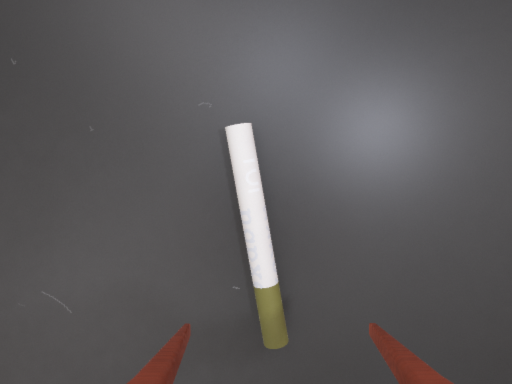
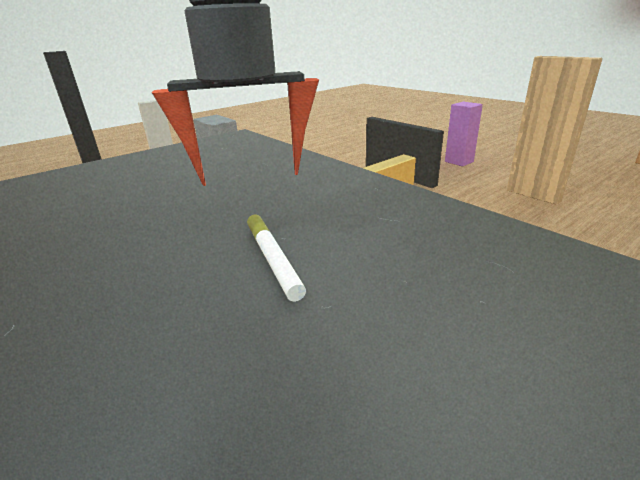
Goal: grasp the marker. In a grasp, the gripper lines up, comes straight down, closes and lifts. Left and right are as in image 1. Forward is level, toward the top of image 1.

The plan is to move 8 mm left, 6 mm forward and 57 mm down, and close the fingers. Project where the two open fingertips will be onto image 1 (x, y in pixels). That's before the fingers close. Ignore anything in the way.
(194, 273) and (326, 273)

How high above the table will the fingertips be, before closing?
14 mm

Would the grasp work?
No

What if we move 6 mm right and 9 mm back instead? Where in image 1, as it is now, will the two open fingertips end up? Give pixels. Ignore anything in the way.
(204, 347) and (382, 346)

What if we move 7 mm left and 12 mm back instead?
(175, 353) and (352, 353)
